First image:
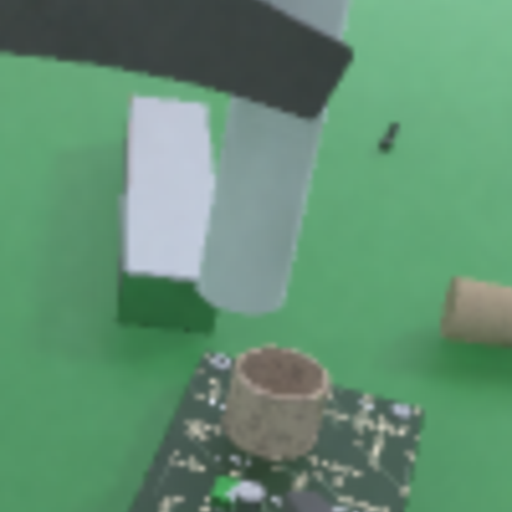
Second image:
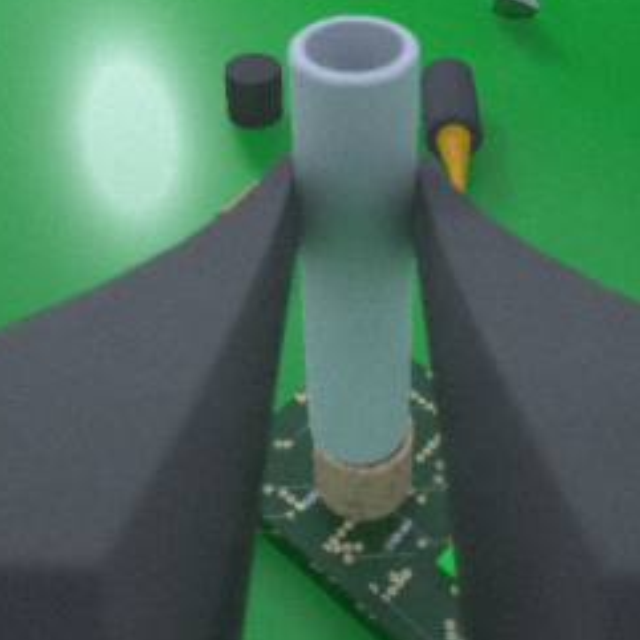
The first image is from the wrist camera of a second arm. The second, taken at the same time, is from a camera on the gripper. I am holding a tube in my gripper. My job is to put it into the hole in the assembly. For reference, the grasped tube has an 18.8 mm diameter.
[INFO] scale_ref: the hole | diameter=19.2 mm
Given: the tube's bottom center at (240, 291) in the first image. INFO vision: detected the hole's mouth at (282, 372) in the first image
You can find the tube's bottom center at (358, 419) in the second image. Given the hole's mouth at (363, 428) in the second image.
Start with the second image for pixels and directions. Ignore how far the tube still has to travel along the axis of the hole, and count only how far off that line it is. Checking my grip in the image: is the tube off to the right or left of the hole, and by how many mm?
Left, 1.0 mm
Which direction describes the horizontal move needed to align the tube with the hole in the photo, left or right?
Right
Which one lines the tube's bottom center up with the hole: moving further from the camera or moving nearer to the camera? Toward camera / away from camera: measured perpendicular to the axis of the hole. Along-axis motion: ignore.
further
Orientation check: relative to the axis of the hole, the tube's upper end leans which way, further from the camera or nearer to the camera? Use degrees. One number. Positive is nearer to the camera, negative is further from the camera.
-0.1
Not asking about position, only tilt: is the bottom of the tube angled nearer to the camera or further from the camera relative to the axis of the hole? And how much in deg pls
0.1° nearer
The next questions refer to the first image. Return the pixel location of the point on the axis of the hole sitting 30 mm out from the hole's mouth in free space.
(310, 256)
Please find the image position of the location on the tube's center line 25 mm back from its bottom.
(262, 184)
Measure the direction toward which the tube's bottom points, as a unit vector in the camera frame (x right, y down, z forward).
[-0.10, 0.84, 0.54]
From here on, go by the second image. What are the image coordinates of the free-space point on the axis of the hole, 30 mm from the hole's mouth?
(364, 331)
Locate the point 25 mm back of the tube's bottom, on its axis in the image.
(357, 327)
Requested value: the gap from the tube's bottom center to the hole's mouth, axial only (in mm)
22.6
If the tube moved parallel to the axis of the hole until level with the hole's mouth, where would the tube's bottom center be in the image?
(358, 491)
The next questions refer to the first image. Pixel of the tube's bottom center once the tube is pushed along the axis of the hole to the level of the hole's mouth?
(222, 378)
